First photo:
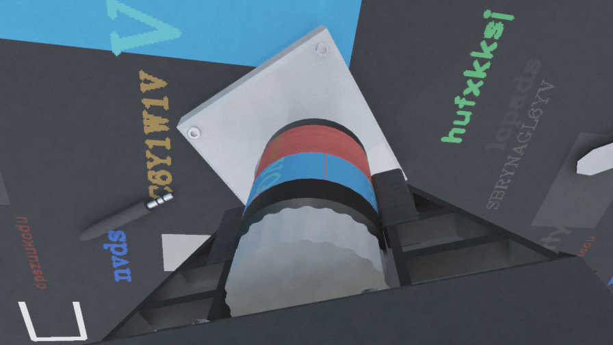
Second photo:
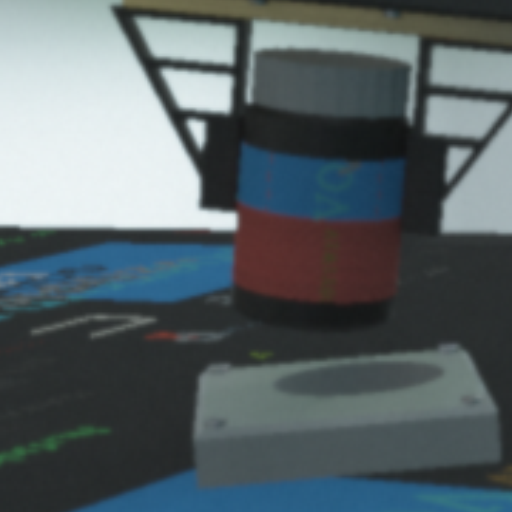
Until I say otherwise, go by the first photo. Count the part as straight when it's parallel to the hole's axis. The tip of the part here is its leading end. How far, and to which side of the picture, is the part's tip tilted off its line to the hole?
10° to the right

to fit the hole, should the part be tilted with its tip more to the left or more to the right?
left

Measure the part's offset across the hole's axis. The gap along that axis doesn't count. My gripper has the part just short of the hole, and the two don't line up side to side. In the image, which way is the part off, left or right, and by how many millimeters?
Right, 6 mm

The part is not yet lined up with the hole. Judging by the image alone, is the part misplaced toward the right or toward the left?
Toward the right

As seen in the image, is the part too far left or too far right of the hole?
Too far right

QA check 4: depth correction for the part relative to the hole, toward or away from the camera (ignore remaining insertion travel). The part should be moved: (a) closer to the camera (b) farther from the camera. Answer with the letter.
b

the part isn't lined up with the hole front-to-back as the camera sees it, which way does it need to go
back, away from the camera
